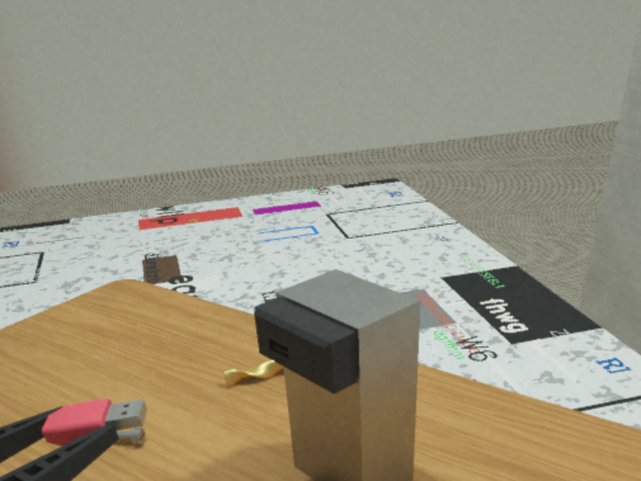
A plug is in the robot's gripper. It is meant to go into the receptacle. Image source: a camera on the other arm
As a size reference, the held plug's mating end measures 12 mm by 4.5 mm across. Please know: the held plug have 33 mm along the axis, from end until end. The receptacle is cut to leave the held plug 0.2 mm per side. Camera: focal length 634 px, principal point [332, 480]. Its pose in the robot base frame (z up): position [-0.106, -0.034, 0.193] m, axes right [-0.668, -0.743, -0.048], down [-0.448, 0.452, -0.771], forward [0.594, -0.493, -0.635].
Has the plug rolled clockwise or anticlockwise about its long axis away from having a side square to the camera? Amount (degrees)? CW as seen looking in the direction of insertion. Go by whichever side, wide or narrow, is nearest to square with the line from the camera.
clockwise, 26 degrees
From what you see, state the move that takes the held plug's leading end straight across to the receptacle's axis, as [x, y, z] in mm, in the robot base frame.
[0.1, 0.0, 1.2]
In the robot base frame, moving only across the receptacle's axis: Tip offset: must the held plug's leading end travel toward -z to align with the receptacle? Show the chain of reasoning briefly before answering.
Move toward the bottom of the picture ≈ -1.0 mm, along [-0.54, 0.00, -0.84]
Move away from the viewer ≈ -0.5 mm, along [0.84, 0.00, -0.54]
z: -1.0 × -0.84 + -0.5 × -0.54 = 1.1 mm
Final answer: no
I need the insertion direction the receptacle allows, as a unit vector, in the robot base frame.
[0.00, -1.00, 0.00]
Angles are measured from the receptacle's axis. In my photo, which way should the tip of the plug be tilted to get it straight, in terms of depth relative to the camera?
Away from the camera
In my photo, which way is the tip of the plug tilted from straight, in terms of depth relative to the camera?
Toward the camera
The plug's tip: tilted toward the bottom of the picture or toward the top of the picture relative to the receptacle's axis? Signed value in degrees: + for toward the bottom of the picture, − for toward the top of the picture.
14
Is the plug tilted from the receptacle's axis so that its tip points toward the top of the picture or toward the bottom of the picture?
down
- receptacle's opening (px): [278, 348]
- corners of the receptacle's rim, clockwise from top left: [268, 338], [288, 348], [289, 359], [269, 349]
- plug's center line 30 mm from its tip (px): [57, 427]
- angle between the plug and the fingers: 46 degrees
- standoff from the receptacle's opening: 60.0 mm
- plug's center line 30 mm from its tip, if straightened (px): [60, 449]
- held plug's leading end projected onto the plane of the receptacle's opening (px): [279, 351]
